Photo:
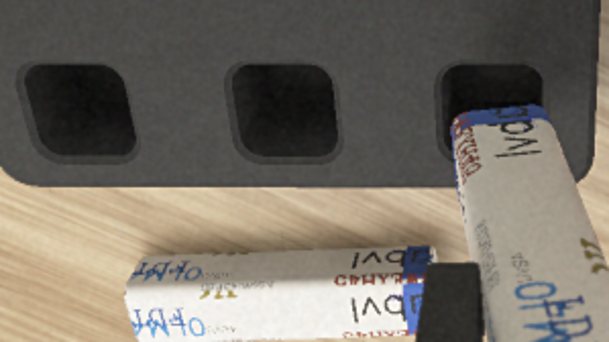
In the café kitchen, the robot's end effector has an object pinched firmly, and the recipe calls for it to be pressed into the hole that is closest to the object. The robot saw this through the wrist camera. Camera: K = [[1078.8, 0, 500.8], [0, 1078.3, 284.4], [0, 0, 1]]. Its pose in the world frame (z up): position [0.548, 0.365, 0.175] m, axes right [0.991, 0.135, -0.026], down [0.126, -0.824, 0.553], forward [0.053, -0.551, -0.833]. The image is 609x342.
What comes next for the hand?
Swing the object's rear end 8.9° left, pivoting on its tip. Twist it 2.5° clockwise, as seen from its rear end. Move the object 0.2 cm left and 0.3 cm away from the camera. Then guide it straight in.
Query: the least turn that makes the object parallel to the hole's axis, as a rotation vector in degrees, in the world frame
[1, -9, 0]
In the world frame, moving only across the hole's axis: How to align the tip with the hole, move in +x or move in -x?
-x
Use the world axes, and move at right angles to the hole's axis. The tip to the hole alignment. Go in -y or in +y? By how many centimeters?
-y, 0.3 cm
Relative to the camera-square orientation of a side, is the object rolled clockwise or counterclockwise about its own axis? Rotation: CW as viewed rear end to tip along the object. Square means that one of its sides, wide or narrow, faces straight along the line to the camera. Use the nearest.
Clockwise
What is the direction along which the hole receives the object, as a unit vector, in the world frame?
[0.00, 0.00, -1.00]
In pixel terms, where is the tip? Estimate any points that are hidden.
(501,151)
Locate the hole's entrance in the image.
(492,114)
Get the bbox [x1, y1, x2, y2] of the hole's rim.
[439, 66, 543, 160]
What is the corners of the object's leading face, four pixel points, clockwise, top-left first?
(454,115), (543,106), (546,184), (461,194)
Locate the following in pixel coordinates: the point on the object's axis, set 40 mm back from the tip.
(542,290)
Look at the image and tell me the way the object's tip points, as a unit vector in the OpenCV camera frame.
[-0.13, -0.55, 0.82]
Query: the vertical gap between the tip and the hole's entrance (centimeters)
2.0 cm
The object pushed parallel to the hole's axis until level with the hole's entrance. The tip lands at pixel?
(504,100)
